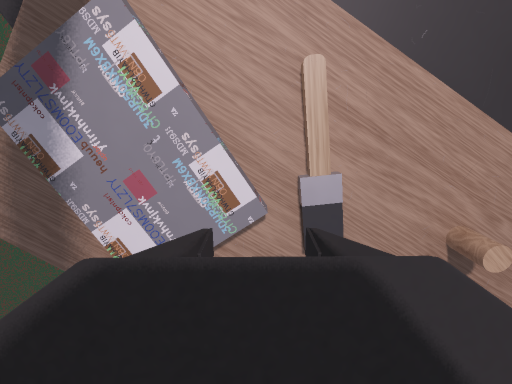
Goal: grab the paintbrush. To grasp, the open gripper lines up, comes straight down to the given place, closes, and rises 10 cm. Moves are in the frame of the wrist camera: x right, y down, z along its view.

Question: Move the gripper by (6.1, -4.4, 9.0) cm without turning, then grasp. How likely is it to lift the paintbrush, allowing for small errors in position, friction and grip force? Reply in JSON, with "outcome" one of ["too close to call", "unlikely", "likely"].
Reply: {"outcome": "too close to call"}

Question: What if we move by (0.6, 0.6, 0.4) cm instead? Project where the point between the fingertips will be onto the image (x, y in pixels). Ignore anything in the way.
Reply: (269, 251)

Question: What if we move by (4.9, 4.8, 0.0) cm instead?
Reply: (348, 327)
